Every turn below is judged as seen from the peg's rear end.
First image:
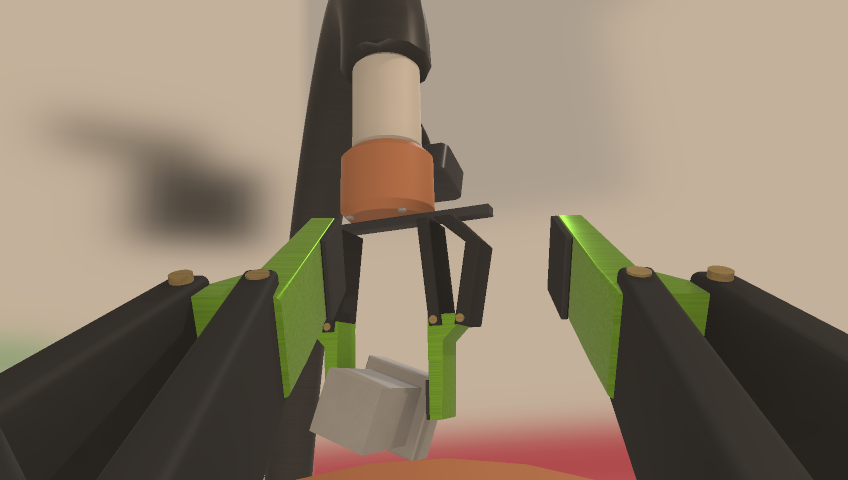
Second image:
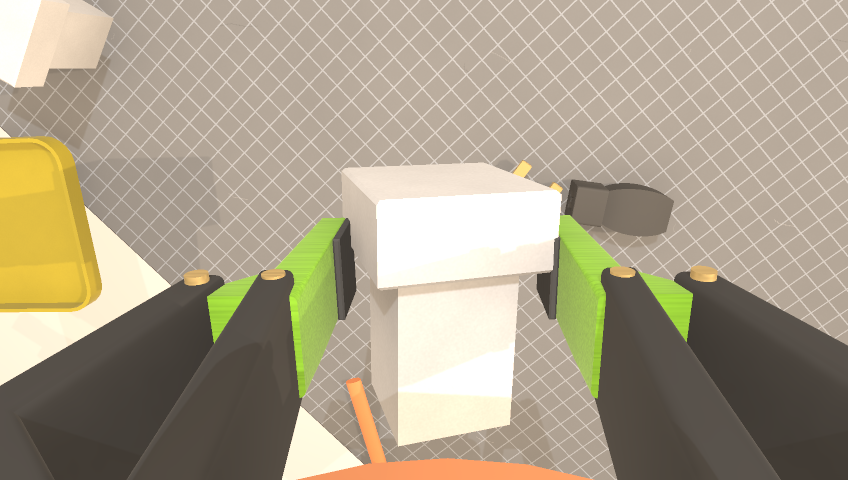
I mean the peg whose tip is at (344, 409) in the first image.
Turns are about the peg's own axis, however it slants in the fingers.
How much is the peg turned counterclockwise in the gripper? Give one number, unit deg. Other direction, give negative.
19.6

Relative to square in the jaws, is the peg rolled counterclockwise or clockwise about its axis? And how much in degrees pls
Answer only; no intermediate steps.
Counterclockwise, 19.6 deg
